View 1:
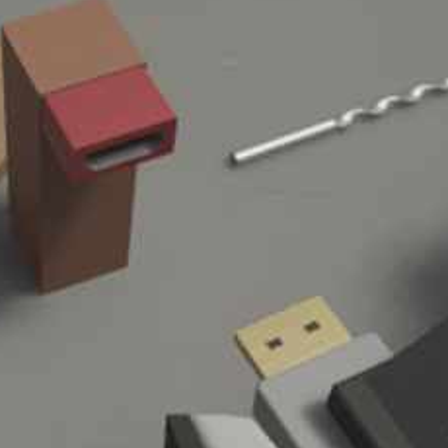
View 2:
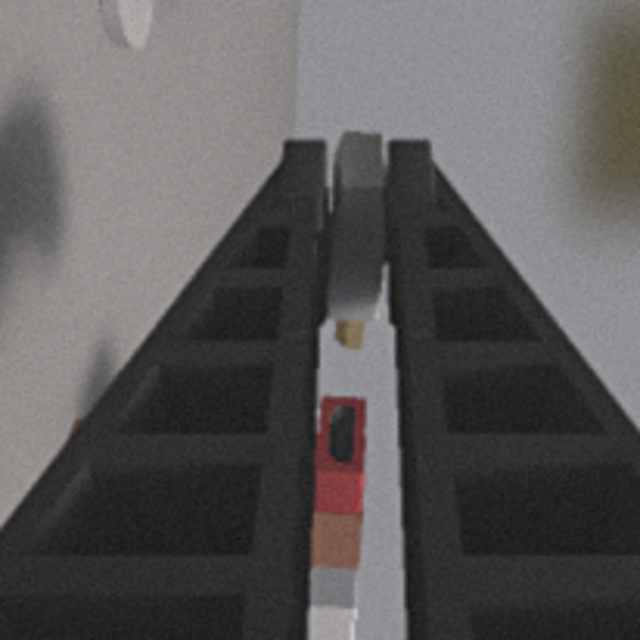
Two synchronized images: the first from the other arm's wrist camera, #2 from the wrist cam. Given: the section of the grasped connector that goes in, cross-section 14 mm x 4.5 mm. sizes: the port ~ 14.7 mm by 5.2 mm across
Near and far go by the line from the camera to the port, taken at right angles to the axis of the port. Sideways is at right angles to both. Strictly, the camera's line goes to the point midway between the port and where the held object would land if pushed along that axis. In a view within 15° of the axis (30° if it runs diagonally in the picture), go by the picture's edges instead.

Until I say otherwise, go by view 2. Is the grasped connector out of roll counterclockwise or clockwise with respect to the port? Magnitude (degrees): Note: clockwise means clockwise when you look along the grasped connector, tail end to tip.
2° counterclockwise

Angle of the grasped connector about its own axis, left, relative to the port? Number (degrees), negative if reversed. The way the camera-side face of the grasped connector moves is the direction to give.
-2

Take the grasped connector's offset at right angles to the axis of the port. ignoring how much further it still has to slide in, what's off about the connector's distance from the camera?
it's too close

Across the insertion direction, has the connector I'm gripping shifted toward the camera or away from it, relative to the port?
It has shifted toward the camera.

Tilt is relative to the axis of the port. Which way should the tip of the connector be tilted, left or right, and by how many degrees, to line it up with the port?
Right, 2 degrees

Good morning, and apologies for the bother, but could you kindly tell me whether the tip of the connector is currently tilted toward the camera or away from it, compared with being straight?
Away

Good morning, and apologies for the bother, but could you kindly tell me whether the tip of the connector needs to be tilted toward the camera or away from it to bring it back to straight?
Toward

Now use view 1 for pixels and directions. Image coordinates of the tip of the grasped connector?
(274, 319)

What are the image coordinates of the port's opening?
(124, 151)

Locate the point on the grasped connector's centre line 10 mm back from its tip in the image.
(315, 376)

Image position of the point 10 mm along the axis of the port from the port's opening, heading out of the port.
(151, 195)

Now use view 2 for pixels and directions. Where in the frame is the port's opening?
(341, 432)

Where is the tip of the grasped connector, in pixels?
(348, 318)

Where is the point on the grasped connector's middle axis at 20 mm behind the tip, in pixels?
(356, 227)

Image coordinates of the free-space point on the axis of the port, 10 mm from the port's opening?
(343, 398)

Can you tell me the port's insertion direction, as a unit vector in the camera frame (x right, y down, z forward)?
[-0.04, 0.81, 0.59]

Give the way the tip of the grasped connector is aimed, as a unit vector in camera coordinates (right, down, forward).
[-0.07, 0.77, 0.63]

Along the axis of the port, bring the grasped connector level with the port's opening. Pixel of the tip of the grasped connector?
(341, 459)

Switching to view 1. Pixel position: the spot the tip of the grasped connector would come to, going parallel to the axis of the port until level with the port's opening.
(159, 139)

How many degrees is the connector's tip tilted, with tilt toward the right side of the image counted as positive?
-3°

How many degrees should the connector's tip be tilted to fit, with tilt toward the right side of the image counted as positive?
3°
